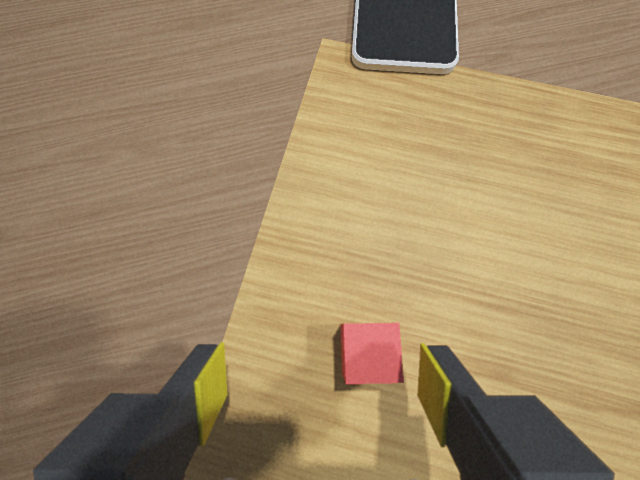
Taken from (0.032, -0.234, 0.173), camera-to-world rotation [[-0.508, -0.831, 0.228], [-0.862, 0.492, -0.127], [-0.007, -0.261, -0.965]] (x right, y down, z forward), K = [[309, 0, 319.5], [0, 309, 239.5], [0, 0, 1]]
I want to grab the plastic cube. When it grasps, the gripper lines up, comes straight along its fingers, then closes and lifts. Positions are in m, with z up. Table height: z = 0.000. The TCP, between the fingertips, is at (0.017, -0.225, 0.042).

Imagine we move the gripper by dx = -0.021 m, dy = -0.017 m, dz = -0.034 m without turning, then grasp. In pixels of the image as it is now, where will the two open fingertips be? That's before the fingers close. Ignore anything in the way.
(297, 379) and (450, 379)

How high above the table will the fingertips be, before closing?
0.007 m

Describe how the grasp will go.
It's held firmly, and lifts cleanly.
